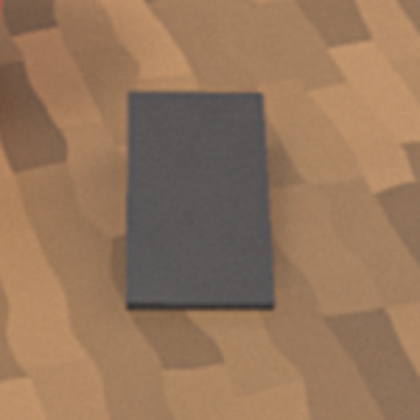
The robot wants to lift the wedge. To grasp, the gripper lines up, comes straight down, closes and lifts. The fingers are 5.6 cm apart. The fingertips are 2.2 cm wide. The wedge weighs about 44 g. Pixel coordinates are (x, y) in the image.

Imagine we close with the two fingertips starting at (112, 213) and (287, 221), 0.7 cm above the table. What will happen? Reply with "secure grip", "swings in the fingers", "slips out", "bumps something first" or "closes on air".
secure grip
